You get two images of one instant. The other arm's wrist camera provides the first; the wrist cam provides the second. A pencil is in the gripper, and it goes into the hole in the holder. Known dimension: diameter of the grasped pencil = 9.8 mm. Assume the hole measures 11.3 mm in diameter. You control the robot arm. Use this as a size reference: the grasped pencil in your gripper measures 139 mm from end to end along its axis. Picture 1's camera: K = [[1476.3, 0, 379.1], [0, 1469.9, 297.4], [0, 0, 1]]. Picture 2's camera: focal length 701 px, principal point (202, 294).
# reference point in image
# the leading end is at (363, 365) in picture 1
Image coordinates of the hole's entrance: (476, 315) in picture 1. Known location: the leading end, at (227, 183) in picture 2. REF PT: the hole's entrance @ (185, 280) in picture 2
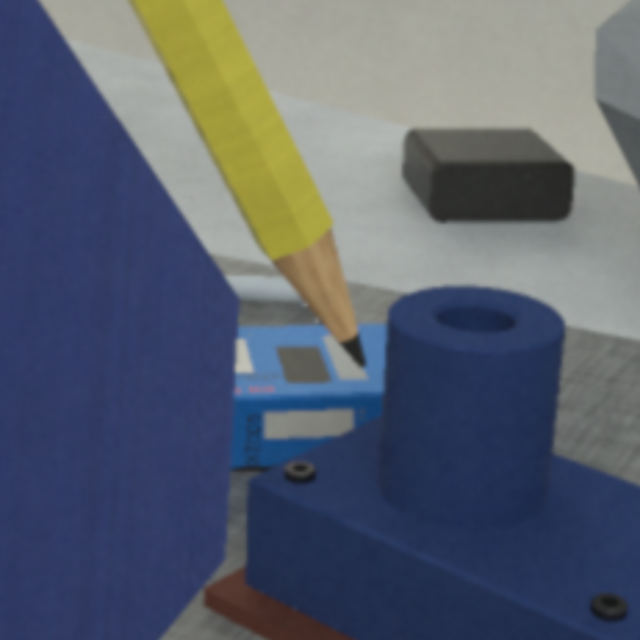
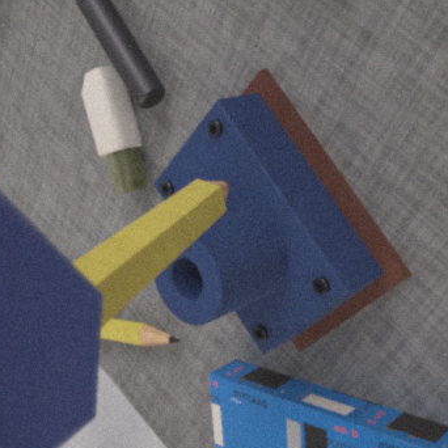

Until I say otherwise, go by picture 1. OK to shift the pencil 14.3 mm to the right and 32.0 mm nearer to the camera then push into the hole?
No. That move goes the wrong way. Tilt the pencil's back end 26 degrees to the right and 7 degrees further from the camera, pivoting on its leading end. Move the pencil 14.3 mm to the right and 32.0 mm further from the camera. Then slide it straight in.
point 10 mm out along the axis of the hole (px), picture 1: (481, 249)
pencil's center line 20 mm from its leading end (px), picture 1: (292, 227)
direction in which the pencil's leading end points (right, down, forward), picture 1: [0.41, 0.82, 0.40]
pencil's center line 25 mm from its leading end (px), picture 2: (194, 210)
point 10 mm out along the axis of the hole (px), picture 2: (156, 291)
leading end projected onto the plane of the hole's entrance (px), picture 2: (241, 179)
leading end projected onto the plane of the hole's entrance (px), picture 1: (361, 402)
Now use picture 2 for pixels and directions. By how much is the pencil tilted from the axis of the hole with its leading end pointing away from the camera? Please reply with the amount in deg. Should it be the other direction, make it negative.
26
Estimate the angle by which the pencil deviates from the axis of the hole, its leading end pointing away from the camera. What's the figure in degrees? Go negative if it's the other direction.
26
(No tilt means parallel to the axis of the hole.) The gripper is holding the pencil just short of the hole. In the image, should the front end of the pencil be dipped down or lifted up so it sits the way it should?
down
